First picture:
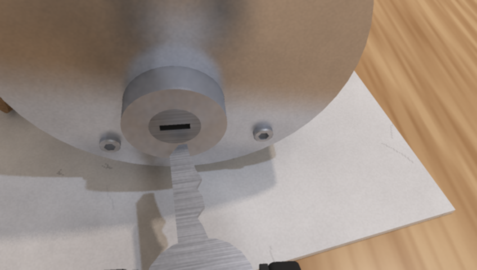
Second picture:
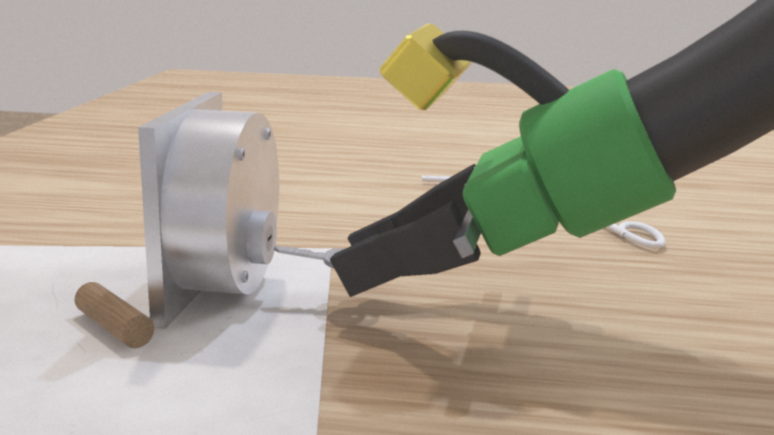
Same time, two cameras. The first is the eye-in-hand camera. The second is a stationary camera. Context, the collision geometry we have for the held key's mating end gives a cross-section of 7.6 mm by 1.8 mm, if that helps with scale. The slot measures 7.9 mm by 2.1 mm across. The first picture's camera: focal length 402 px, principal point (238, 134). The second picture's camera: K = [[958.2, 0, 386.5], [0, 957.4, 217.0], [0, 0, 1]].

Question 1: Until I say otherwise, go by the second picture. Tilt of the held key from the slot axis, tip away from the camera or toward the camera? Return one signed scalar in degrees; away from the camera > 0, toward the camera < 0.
-6
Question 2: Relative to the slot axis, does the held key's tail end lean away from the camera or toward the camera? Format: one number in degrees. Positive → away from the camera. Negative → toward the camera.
6
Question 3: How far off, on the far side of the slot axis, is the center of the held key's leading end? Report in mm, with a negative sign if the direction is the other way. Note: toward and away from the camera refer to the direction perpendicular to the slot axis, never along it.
3.5
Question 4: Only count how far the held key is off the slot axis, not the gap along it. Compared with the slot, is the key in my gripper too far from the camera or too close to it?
It's too far from the camera.
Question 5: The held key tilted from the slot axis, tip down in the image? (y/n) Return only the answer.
no
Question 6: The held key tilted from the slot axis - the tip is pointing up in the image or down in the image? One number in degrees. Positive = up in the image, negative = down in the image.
5
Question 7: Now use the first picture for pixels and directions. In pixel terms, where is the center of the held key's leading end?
(183, 146)
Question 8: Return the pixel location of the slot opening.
(175, 127)
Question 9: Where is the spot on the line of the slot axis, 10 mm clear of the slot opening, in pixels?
(175, 158)
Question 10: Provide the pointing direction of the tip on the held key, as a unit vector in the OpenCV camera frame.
[-0.17, -0.84, 0.52]
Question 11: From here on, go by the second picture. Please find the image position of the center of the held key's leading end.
(274, 247)
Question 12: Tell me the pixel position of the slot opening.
(269, 238)
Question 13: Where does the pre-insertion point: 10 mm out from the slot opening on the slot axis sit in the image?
(288, 239)
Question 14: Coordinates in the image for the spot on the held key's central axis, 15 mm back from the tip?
(302, 252)
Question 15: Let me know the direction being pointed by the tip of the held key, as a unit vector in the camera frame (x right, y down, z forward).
[-0.99, -0.16, 0.05]
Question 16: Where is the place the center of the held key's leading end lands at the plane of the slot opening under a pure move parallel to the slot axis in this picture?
(270, 247)
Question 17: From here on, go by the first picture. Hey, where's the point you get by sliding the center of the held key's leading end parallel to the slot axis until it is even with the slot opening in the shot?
(182, 140)
